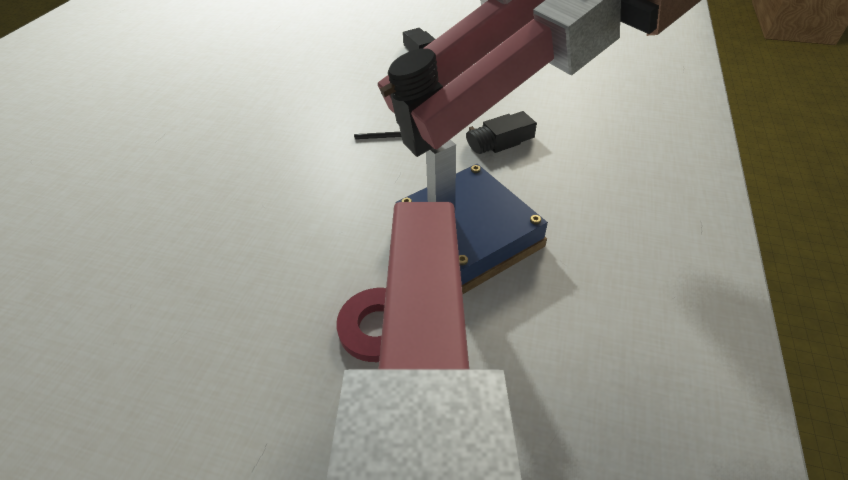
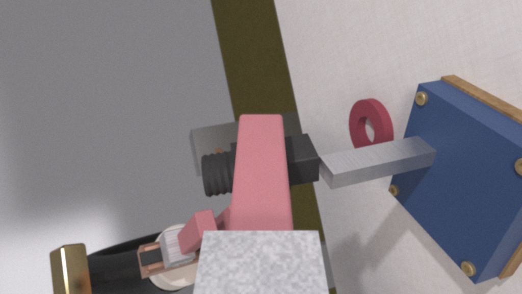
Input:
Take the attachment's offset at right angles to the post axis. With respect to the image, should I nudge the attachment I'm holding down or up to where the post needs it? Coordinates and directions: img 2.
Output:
down
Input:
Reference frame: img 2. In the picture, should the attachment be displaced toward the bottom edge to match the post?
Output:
Yes
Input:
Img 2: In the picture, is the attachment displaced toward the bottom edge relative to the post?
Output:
No
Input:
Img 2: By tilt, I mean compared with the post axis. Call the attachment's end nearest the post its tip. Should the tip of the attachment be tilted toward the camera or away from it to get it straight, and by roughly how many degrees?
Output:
Away from the camera, 11°
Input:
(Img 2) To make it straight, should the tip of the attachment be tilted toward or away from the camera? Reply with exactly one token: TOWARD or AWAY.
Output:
AWAY
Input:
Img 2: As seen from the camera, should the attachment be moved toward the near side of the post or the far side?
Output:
near
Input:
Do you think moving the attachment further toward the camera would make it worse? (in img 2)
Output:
No
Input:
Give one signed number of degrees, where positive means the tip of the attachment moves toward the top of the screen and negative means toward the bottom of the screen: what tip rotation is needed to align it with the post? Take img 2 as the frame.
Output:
2
